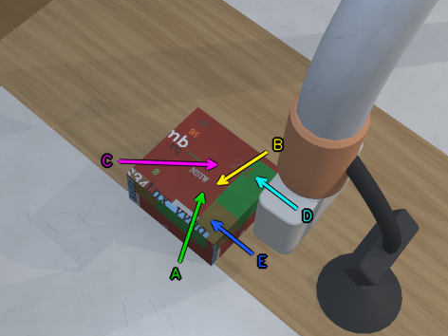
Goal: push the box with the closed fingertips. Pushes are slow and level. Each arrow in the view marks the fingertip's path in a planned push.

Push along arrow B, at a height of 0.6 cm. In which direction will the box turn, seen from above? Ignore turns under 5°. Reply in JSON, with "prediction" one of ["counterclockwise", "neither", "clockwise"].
{"prediction": "neither"}
